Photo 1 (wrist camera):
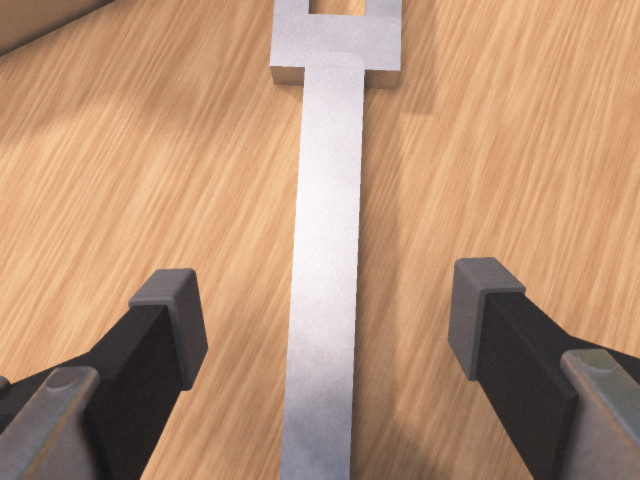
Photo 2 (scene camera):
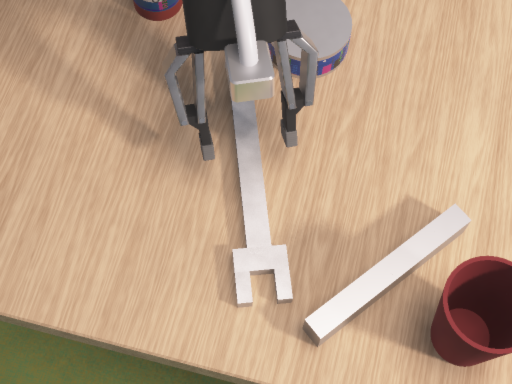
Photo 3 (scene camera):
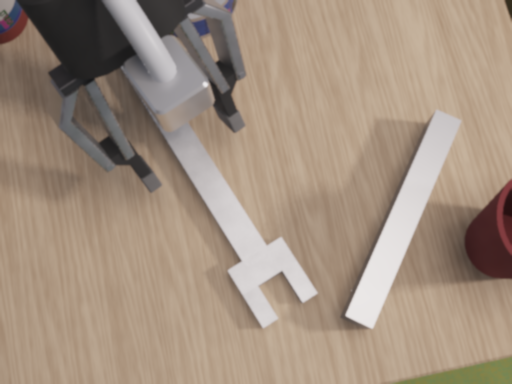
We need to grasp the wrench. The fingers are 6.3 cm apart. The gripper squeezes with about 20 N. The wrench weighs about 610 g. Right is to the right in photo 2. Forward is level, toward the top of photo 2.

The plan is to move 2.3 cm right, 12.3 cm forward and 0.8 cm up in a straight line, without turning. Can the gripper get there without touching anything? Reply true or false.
true
